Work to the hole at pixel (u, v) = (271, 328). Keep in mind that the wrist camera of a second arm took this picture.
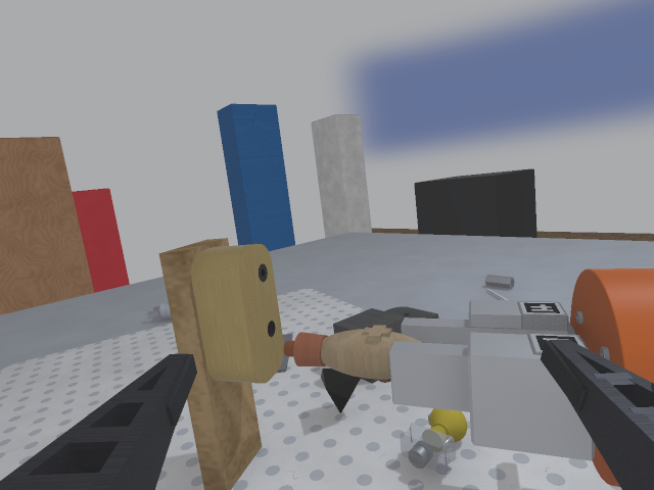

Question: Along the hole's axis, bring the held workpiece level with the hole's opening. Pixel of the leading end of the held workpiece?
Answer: [265, 347]
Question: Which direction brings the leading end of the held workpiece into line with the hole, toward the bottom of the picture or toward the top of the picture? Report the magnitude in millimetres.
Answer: Up, 9.3 mm
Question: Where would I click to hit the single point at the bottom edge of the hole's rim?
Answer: [271, 337]
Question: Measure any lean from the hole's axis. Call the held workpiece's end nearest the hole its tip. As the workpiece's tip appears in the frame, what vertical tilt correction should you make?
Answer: Tip tilted down
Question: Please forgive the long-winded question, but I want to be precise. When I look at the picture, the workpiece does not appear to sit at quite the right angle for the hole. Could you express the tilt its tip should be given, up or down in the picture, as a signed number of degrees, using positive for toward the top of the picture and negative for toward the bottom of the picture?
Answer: -2°
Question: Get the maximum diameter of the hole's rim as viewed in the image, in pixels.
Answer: 17 px
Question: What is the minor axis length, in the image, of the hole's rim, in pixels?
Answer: 8 px
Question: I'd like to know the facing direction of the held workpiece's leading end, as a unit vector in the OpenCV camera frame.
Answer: [-0.94, 0.03, 0.35]
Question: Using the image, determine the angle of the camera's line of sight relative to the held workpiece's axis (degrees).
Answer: 64 deg
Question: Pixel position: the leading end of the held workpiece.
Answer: [286, 348]
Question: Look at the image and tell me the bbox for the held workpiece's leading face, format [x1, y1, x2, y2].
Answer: [283, 340, 290, 356]
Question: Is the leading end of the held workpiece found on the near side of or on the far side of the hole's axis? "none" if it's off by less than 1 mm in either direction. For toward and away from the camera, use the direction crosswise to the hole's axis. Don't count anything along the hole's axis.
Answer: Near side
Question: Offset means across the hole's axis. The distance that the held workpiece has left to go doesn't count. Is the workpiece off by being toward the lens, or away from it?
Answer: Toward the lens, 5.8 mm.
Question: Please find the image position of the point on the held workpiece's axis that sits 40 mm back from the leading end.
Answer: [366, 353]
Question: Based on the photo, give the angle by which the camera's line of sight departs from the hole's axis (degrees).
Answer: 62 deg
